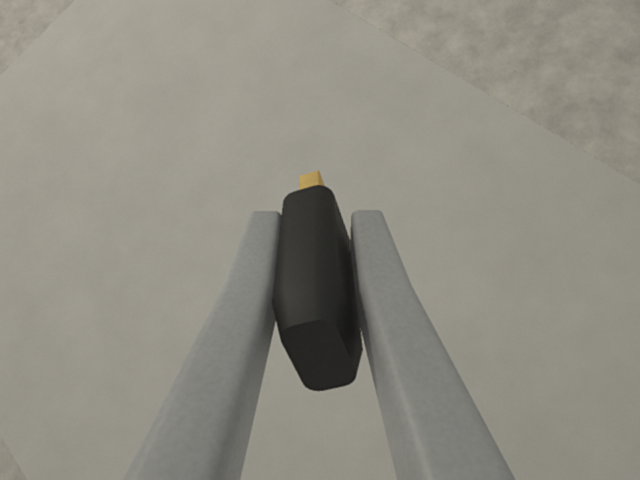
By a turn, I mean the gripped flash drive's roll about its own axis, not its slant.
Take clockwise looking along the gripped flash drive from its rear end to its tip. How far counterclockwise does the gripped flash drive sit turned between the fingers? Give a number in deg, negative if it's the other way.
+18
